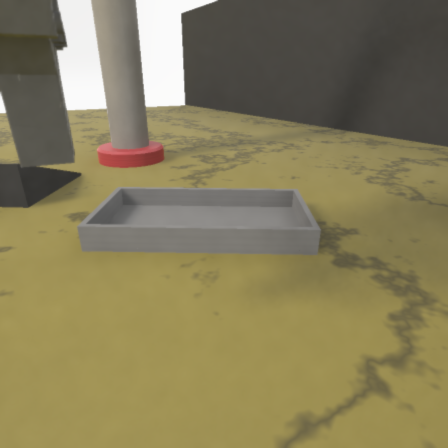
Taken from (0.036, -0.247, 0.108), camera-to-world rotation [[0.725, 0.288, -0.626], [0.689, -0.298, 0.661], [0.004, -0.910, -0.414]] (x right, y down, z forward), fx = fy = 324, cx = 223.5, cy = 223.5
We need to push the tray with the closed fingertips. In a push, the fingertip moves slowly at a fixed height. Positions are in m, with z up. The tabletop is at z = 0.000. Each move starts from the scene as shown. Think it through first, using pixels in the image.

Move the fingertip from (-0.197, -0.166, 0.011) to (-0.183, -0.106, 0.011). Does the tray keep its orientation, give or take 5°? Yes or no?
Center of mass: (203, 220)
Path: (70, 219) to (149, 203)
Looking along the push, its line passes 0.044 m left of the center of mass.
Pushing on the left turns it clockwise.
Answer: No

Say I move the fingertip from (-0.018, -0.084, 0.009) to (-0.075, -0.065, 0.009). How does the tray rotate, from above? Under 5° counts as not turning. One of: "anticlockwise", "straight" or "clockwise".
Center of mass: (203, 220)
Path: (351, 271) to (286, 230)
Looking along the push, its line passes 0.042 m right of the center of mass.
Pushing on the right turns it counterclockwise.
Answer: anticlockwise

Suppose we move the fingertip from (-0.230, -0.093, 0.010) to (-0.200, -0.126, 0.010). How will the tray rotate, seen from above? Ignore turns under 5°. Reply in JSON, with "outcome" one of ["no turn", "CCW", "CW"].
Center of mass: (203, 220)
Path: (132, 188) to (117, 205)
Looking along the push, its line passes 0.073 m right of the center of mass.
Pushing on the right turns it counterclockwise.
Answer: {"outcome": "CCW"}

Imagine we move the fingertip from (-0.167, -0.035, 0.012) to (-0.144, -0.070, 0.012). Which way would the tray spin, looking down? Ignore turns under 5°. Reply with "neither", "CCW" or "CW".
Center of mass: (203, 220)
Path: (222, 188) to (212, 203)
Looking along the push, its line passes 0.003 m left of the center of mass.
That leaves almost no lever to turn it.
Answer: neither

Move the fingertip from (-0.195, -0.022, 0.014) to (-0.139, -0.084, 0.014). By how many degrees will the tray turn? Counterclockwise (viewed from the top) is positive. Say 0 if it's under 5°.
Center of mass: (203, 220)
Path: (211, 177) to (204, 207)
Looking along the push, its line passes 0.001 m left of the center of mass.
That leaves almost no lever to turn it.
Answer: 0
